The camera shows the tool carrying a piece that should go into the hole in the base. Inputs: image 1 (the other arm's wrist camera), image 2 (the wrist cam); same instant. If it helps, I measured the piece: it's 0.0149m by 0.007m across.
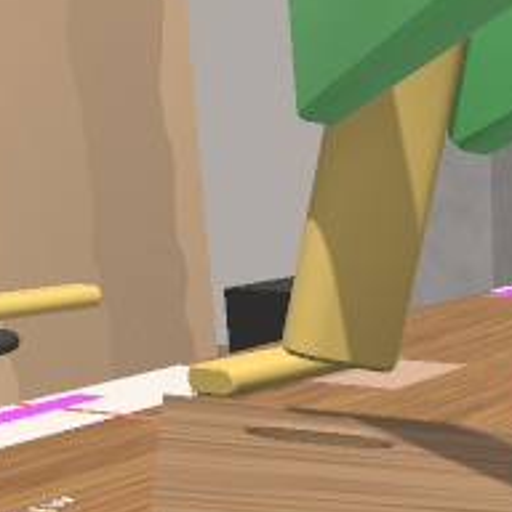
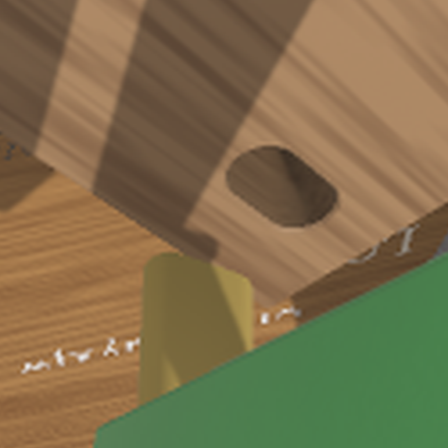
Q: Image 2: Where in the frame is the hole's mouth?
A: (282, 191)
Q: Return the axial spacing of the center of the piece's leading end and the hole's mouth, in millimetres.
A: 6.8 mm
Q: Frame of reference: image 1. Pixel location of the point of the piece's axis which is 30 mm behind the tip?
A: (389, 117)
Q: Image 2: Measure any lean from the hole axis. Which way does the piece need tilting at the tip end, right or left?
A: Left
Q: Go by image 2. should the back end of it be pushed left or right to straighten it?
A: right
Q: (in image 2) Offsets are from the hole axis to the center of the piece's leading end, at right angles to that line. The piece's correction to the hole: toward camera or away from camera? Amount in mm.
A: Toward camera, 5.1 mm.
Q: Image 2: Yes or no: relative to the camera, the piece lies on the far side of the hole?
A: Yes
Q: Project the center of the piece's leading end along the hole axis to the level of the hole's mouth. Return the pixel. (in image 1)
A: (333, 416)
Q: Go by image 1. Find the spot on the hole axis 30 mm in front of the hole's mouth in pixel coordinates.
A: (344, 172)
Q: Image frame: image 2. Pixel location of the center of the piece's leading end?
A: (197, 276)
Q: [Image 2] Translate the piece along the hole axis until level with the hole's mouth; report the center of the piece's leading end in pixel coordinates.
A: (194, 234)
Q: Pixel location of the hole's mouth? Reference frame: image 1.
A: (320, 435)
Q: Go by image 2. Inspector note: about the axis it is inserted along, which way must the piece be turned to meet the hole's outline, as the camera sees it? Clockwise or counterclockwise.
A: clockwise
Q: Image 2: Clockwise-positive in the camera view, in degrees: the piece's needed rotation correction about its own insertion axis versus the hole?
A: 21°
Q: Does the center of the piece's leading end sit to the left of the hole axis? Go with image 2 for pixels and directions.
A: Yes
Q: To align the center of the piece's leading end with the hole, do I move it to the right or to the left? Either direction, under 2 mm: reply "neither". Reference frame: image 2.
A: Right
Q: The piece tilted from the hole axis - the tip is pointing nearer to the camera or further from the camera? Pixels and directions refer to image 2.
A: Further
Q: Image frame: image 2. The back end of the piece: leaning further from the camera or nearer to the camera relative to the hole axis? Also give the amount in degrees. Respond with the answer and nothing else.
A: Nearer, 5°
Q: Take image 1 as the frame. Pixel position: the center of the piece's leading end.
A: (338, 362)
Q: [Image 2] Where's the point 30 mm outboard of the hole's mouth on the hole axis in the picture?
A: (307, 394)
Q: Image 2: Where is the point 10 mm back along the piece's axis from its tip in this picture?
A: (196, 337)
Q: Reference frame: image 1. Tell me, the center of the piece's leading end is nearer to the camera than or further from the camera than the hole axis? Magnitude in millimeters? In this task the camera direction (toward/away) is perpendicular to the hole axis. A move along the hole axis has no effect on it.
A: Further, 12.7 mm
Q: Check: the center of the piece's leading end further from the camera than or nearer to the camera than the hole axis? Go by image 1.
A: Further
